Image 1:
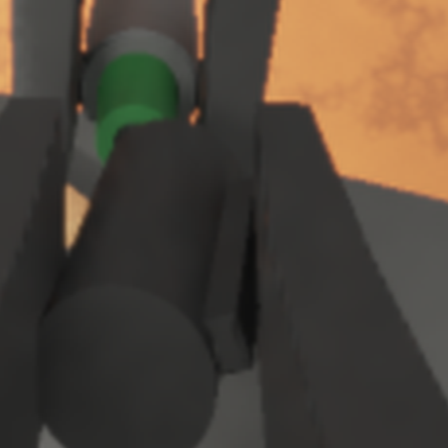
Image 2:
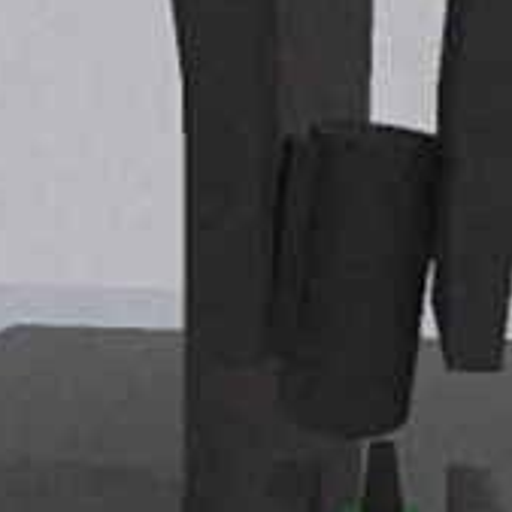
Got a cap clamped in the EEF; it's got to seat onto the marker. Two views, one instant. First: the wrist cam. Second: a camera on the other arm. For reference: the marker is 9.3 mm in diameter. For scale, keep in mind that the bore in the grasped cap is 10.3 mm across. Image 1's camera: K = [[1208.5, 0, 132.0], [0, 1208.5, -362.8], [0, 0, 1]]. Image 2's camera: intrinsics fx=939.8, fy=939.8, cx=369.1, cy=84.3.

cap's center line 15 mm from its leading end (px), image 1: (150, 275)

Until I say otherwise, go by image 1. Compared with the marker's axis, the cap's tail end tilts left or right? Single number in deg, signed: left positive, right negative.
8

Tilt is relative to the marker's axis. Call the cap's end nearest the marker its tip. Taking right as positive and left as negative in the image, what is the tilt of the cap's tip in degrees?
8°
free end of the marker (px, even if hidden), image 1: (132, 182)
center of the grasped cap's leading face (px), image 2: (342, 407)
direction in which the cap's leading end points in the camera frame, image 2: [-0.13, 0.99, 0.10]

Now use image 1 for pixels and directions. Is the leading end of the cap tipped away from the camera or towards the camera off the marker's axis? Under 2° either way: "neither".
away

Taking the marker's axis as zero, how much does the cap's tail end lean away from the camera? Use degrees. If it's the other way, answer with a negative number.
-5
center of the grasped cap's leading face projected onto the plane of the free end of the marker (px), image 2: (342, 453)
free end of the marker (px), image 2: (382, 444)
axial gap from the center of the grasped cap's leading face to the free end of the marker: 4.8 mm
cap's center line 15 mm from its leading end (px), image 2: (361, 265)
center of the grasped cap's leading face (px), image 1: (174, 188)
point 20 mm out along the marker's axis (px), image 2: (382, 254)
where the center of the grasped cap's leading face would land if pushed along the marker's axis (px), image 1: (174, 160)

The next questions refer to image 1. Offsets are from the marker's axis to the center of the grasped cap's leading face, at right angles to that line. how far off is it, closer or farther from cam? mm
closer, 2.5 mm

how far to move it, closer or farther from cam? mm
farther, 2.5 mm
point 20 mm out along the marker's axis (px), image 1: (123, 320)
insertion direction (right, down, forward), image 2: [0.00, 1.00, 0.01]

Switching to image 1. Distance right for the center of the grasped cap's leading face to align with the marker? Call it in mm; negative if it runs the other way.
-4.1

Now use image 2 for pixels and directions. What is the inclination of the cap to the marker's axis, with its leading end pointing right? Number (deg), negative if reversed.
-7

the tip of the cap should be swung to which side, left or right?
right
